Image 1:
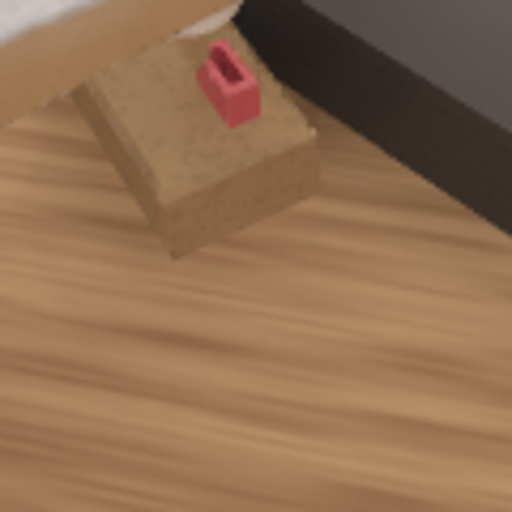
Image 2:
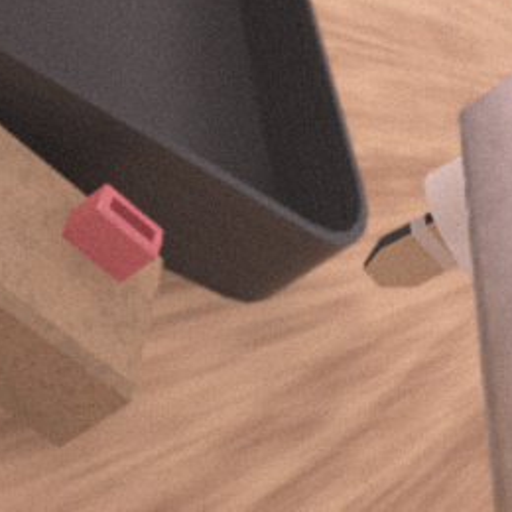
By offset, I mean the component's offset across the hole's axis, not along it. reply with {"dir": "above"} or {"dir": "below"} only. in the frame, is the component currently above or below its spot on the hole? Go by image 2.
{"dir": "below"}

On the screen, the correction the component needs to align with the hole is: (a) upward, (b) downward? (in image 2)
(a) upward

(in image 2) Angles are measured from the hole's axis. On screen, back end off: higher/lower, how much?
Lower, 4°

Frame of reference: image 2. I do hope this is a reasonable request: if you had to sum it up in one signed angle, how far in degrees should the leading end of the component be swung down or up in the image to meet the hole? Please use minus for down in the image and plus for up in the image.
-4°

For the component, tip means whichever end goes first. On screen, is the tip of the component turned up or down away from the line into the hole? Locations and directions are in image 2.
up
